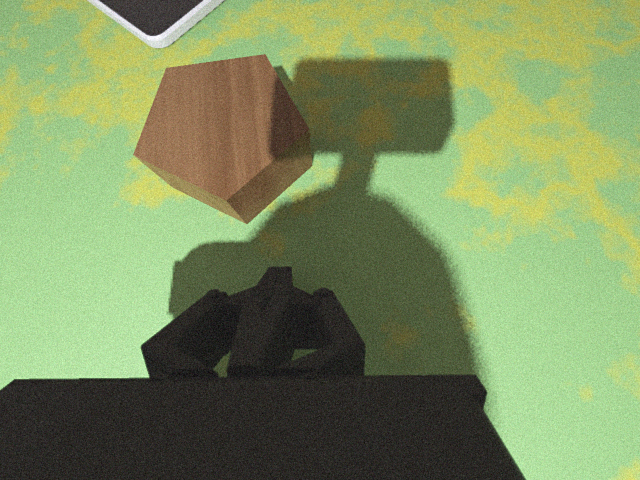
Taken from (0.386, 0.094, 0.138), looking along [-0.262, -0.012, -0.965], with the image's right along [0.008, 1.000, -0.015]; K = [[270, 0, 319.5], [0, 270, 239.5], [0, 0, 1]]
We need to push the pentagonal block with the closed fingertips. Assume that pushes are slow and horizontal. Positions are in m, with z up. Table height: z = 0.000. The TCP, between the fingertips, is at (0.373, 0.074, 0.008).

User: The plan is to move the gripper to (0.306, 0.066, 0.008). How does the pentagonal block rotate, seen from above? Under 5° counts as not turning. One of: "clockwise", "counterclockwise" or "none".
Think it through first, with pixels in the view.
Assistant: The push goes from (281, 285) to (270, 161).
In the view, it goes mostly up.
The center of mass is at (231, 139). Projected to the push's height, it's at (236, 148).
The push's line passes right of the center of mass.
Pushing up, right of the center of mass, turns it counterclockwise.
Answer: counterclockwise

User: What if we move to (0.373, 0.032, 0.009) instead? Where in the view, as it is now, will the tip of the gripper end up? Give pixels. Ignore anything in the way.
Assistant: (193, 286)

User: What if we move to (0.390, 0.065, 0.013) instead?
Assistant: (259, 324)
